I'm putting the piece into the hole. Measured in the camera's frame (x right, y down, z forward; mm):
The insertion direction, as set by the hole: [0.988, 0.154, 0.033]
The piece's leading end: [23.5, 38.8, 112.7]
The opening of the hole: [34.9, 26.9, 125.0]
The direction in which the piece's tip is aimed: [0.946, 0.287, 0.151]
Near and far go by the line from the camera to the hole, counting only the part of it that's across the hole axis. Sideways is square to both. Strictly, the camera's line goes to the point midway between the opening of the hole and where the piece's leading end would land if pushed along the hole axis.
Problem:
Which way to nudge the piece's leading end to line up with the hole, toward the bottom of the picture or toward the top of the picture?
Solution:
up
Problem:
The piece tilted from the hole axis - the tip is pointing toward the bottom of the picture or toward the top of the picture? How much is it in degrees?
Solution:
6° down
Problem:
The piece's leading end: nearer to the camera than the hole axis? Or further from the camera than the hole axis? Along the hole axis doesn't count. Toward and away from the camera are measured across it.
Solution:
nearer
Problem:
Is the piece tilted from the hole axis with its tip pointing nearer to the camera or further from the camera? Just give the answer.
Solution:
further
